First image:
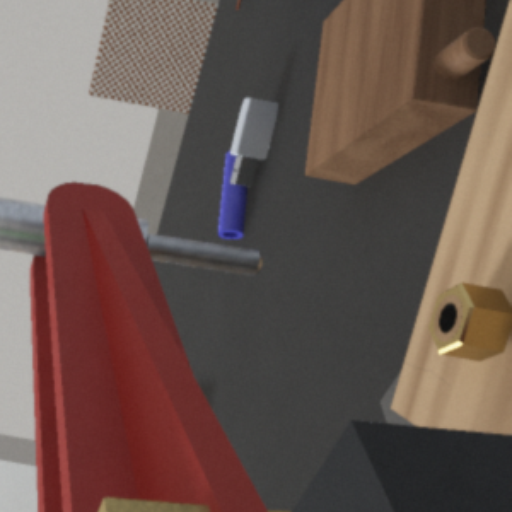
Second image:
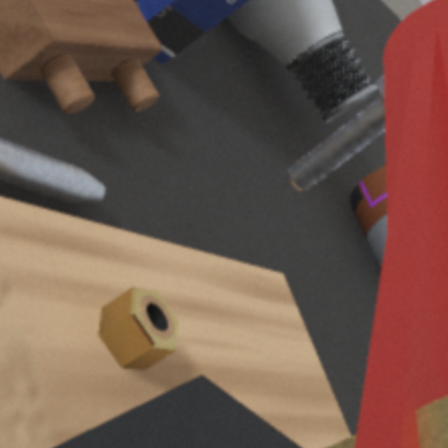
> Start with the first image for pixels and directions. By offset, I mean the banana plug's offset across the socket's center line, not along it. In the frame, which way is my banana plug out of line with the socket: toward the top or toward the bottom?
top
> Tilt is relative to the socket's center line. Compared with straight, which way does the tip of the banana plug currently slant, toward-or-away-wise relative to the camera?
Toward the camera
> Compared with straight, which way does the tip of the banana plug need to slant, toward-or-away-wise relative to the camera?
Away from the camera
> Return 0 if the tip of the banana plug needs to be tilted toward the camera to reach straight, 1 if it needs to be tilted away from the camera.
1
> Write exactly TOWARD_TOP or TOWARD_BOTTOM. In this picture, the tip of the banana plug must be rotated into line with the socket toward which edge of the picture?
TOWARD_BOTTOM
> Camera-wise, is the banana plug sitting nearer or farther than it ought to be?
farther
